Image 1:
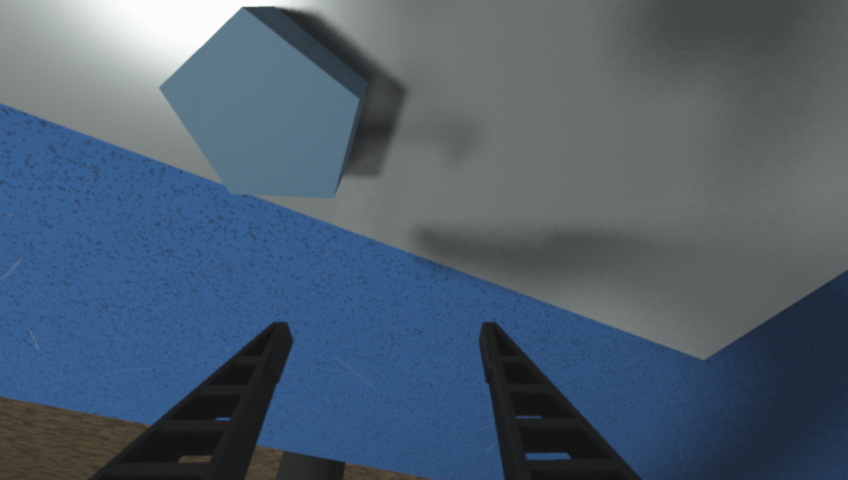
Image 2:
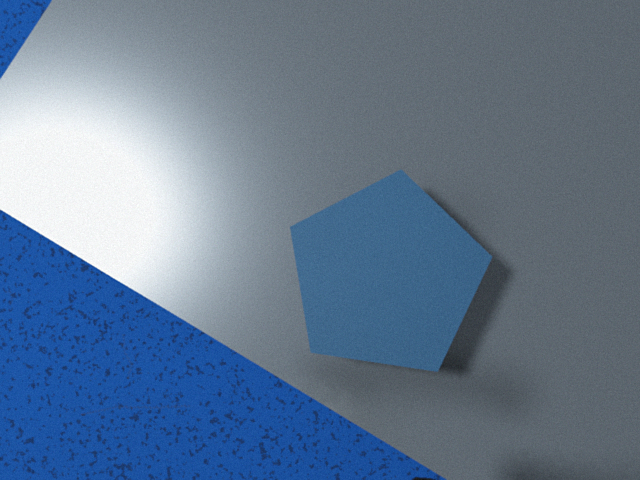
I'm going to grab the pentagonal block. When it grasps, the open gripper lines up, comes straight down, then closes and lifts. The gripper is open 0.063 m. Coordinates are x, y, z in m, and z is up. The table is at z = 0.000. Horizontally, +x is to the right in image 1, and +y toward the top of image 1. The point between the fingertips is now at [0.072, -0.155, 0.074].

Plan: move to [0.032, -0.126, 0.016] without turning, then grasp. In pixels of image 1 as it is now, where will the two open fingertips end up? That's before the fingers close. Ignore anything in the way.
[221, 176] and [371, 178]

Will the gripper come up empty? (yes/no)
no
